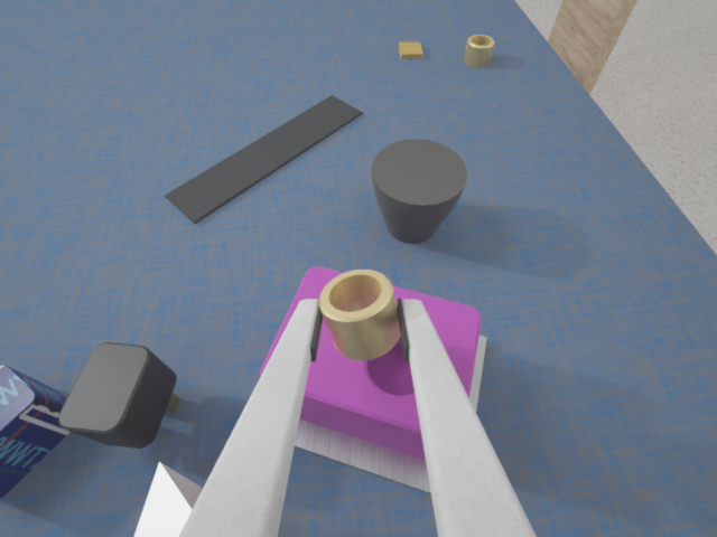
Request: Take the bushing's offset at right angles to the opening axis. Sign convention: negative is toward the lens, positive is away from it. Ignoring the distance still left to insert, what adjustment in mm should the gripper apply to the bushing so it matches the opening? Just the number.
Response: -1
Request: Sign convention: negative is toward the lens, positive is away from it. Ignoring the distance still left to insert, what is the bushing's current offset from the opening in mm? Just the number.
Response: 1
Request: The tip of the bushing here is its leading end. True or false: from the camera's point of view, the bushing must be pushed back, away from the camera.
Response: False
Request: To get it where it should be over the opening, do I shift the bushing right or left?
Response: right
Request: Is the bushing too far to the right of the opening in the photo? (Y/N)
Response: N
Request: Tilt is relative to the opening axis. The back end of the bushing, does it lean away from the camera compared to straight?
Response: Yes
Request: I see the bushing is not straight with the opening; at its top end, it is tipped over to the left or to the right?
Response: It is tipped to the left.
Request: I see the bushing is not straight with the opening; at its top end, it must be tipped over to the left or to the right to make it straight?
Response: It must be tipped to the right.
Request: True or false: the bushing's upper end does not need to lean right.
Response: false
